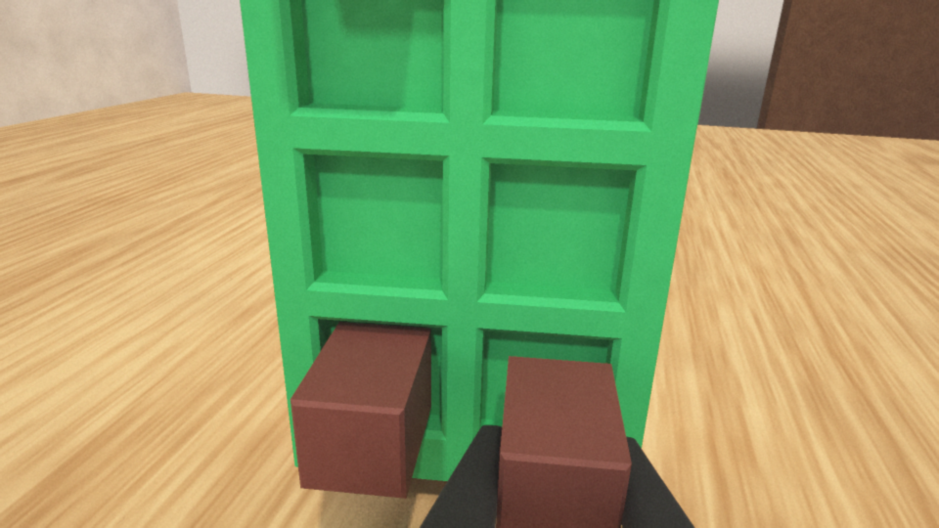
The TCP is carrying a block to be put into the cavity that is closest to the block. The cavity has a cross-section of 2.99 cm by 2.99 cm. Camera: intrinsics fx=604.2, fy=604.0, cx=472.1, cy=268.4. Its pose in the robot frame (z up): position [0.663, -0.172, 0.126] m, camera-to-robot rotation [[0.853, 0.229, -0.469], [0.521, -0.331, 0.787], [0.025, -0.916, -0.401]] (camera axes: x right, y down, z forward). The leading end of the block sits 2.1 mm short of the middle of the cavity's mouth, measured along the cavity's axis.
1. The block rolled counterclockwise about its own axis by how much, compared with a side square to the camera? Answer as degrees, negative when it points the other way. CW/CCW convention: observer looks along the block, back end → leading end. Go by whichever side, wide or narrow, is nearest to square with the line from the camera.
-6.5
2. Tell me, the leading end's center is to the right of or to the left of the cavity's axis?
right
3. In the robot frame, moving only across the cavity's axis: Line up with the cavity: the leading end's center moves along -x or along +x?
-x
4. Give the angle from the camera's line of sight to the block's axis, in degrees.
35.6°
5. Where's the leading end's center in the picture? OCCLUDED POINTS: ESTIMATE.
[555, 399]
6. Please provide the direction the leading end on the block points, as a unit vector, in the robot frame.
[-0.43, 0.90, 0.00]
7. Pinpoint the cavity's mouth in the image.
[543, 393]
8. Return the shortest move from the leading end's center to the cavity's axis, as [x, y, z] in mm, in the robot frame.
[-2.6, -1.2, 0.0]
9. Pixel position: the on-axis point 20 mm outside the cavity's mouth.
[543, 449]
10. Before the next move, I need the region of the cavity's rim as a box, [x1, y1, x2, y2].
[478, 334, 614, 448]
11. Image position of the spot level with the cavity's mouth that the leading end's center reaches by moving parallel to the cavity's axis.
[555, 394]
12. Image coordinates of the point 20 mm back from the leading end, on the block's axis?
[557, 458]
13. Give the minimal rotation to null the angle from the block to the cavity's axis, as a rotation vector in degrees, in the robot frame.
[0, 0, 0]
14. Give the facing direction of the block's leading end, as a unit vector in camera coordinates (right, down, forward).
[0.10, -0.40, 0.91]
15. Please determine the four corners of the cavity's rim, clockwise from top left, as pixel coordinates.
[482, 334], [614, 343], [599, 448], [478, 438]
